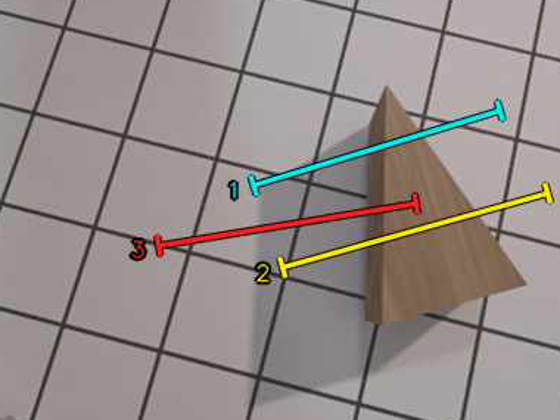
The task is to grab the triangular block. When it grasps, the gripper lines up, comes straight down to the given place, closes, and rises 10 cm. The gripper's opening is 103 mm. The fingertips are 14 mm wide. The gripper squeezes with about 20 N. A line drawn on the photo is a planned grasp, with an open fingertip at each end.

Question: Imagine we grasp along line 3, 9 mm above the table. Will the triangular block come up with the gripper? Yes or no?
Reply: No
